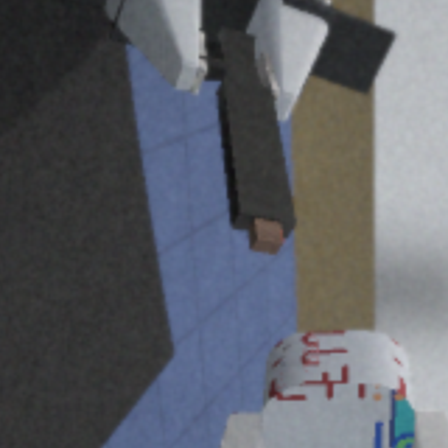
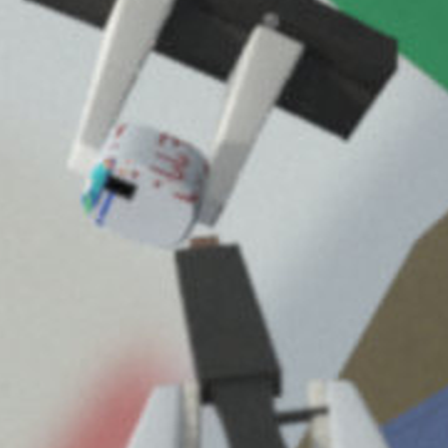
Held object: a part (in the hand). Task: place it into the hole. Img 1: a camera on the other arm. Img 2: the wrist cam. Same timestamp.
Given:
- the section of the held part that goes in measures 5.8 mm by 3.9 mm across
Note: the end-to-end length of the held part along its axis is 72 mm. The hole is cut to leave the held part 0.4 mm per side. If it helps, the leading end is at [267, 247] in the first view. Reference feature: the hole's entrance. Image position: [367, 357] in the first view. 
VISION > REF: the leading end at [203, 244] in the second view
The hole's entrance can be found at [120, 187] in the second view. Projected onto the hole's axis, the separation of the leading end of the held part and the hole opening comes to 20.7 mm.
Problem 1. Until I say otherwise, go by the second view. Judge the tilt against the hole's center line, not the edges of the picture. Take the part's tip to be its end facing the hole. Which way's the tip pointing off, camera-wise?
Away from the camera.
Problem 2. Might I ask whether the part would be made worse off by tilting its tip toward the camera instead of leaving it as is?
No
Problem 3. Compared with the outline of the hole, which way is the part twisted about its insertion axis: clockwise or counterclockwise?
It's twisted counterclockwise.
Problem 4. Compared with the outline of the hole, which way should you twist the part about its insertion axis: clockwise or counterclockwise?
Twist it clockwise.
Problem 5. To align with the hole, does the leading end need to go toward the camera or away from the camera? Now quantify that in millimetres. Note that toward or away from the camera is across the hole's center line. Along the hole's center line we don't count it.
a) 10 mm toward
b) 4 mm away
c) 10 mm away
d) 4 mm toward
c
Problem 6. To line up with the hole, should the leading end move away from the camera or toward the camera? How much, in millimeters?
away, 10 mm
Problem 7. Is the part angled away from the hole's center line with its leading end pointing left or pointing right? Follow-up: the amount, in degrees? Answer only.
left, 11 degrees
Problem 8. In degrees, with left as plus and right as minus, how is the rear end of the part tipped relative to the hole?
-11°
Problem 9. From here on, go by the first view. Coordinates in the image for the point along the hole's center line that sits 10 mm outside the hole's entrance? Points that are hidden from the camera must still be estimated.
[365, 326]
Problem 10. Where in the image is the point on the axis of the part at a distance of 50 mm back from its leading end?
[244, 88]
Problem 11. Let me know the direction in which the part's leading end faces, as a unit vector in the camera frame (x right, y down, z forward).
[0.17, 0.84, -0.51]
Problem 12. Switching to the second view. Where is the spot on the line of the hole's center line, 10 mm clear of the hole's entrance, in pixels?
[109, 215]
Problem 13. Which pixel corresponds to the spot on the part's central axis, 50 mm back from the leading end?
[241, 391]
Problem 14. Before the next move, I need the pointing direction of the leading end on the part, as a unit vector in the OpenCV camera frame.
[-0.15, -0.58, 0.80]
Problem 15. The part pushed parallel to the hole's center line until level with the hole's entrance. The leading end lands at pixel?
[219, 183]
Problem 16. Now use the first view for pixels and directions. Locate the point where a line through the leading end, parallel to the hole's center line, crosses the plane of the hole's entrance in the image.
[260, 306]
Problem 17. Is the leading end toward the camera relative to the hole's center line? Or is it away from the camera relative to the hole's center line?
toward
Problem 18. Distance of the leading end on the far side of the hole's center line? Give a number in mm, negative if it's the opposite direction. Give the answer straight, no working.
-11
